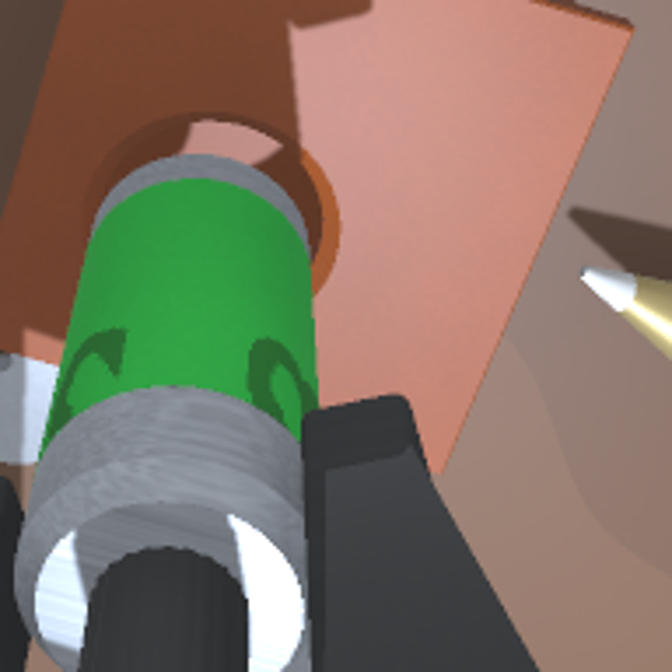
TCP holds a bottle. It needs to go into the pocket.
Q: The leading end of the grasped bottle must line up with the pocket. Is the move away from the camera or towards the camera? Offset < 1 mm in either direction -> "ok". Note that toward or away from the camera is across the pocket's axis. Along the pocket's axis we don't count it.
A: Away
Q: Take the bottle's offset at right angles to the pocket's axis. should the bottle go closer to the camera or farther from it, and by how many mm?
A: farther from the camera, 3.6 mm
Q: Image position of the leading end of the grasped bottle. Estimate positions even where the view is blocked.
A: [200, 240]
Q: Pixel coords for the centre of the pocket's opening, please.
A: [210, 229]
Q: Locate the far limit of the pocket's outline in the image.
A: [202, 325]
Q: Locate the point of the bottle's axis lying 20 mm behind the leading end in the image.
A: [189, 367]
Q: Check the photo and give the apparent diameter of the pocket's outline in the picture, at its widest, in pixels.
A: 225
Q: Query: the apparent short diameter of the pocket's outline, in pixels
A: 196
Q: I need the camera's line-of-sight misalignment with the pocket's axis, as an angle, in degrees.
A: 33
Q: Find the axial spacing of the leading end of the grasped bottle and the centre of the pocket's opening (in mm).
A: 7.9
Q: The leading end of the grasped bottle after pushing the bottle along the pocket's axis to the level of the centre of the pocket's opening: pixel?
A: [203, 200]
